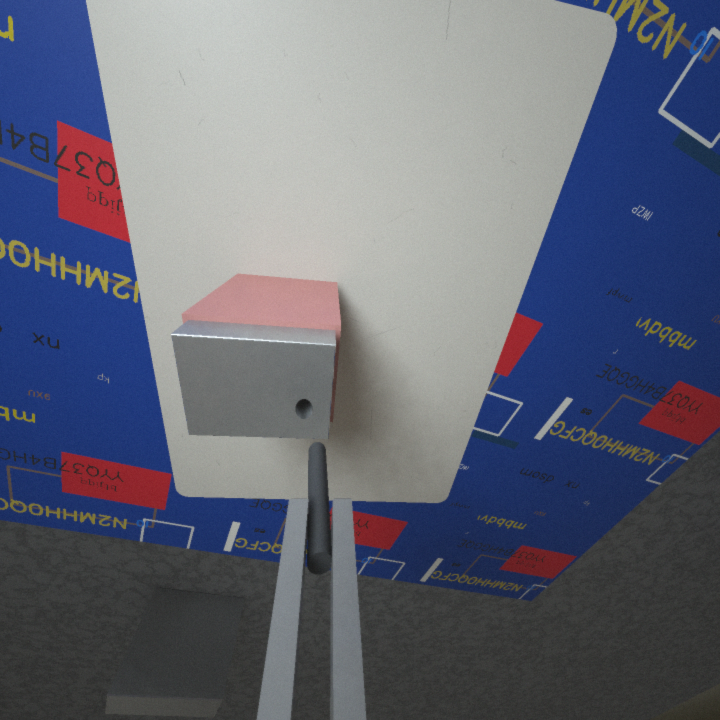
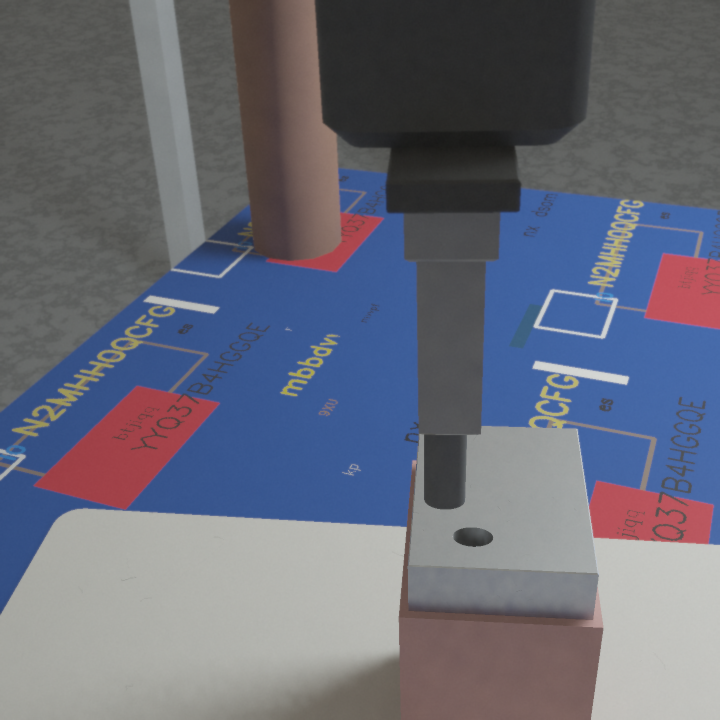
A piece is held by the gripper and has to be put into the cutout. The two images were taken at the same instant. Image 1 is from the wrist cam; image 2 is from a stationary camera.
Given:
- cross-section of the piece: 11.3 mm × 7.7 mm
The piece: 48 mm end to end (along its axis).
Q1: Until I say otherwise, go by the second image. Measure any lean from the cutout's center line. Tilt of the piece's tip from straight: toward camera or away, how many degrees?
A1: Away, 3°
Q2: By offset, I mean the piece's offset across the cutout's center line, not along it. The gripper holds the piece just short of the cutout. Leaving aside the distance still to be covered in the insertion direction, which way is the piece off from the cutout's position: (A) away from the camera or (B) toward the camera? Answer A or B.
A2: B
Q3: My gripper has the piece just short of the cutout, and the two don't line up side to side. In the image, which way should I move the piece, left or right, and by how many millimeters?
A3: Right, 8 mm
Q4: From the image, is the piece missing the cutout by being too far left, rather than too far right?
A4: Yes
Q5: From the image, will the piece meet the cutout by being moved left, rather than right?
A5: No
